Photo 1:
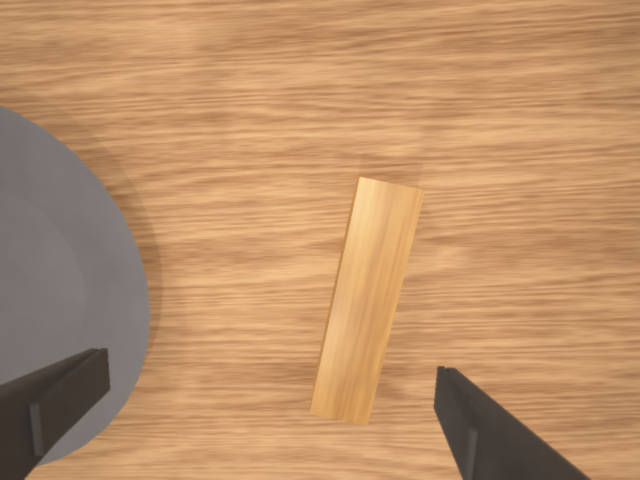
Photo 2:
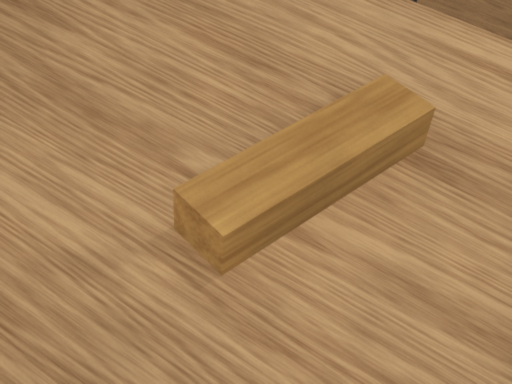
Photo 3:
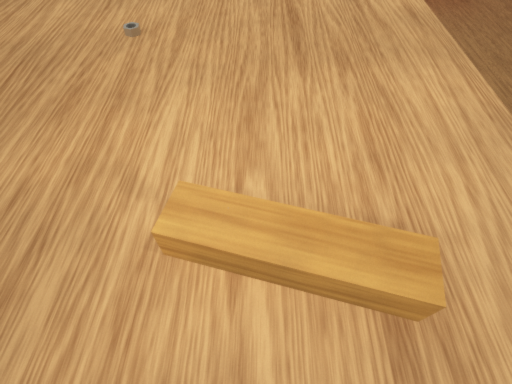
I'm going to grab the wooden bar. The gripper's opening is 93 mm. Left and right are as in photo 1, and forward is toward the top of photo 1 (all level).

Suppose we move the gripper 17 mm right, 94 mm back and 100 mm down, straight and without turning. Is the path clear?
Yes
